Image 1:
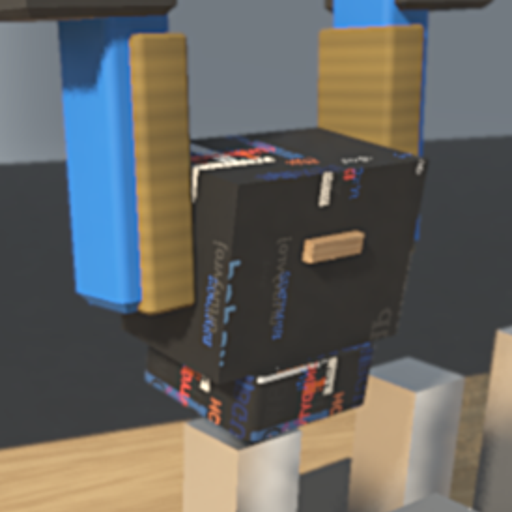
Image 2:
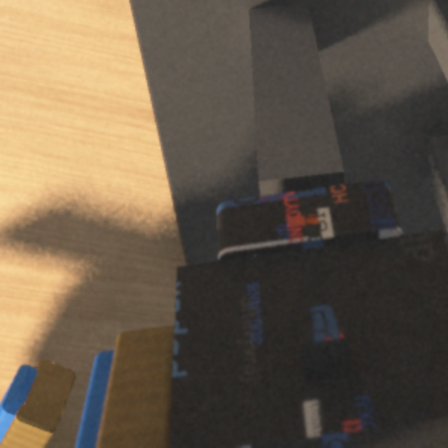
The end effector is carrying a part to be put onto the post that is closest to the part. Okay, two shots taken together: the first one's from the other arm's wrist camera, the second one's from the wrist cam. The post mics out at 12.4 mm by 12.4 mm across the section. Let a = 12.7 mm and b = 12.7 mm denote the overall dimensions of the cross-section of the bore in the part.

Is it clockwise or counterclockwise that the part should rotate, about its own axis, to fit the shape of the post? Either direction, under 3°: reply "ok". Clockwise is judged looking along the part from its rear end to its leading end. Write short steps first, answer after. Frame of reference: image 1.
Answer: Across its leading end, its midline runs from [202, 362] to [311, 424]
Matched to the post, that would run from [203, 362] to [310, 424]
So it's rolled about 1° counterclockwise
Final answer: ok
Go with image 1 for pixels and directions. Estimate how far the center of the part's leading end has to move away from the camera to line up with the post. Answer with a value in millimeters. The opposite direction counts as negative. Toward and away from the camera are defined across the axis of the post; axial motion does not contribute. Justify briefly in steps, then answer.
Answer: Image 1: leading end at [254, 392], post at [242, 426]
Image 2: leading end at [310, 248], post at [304, 210]
Let g be the gap along the axis, d the offset away from image 1's camera, and s the offset to the right in image 1
s ≈ 1.5 mm
In image 1 it looks 5.1 mm out along the axis: 0.92 g + 0.39 d = 5.1
In image 2 it looks 5.5 mm out along the axis: 0.63 g - 0.56 d + 0.53 s = 5.5
Solving: g = 6.2 mm, d = -1.5 mm
Final answer: +1.5
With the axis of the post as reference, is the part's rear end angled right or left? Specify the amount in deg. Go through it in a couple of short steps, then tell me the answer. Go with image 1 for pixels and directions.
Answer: Leading end at [254, 392]
30 mm back along its center line: [279, 185]
If it were straight, that would be at [263, 181]
The difference has a component of 15.7 px right
At about 7.58 px/mm, that's 15.7 / 7.58 = 2.1 mm
Its rear end leans asin(2.1 / 30) = 4° that way, so its leading end points left
Final answer: Right, 4°
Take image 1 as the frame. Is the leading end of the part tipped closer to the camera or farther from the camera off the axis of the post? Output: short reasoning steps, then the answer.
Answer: If it were straight, the part would be seen about 69° from end-on
It's seen about 65° from end-on
Its rear end leans 69 - 65 = 4° closer to the camera, so its leading end points farther from the camera
Final answer: Farther
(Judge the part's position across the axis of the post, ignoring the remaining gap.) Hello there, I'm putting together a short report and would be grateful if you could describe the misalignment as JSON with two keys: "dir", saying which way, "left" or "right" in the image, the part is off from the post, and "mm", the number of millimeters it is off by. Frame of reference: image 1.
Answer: {"dir": "right", "mm": 1.5}
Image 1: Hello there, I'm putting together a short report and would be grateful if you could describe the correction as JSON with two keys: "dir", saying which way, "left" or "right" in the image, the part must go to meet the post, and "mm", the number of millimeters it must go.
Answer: {"dir": "left", "mm": 1.5}
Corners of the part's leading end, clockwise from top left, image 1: [140, 378], [258, 348], [369, 405], [248, 445]
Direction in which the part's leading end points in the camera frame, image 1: [-0.07, 0.88, 0.47]
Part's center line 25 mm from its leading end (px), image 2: [332, 407]
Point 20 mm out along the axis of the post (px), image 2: [318, 310]
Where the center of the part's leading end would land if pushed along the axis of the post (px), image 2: [306, 220]
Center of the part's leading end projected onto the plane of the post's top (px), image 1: [252, 431]
